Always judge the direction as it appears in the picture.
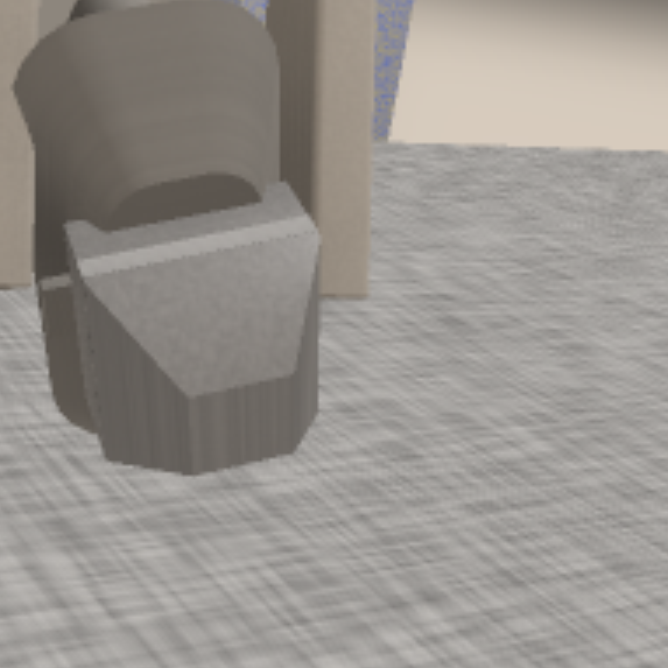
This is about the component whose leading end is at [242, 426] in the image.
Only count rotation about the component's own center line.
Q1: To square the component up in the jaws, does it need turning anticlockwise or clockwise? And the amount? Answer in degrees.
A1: clockwise, 15.9°
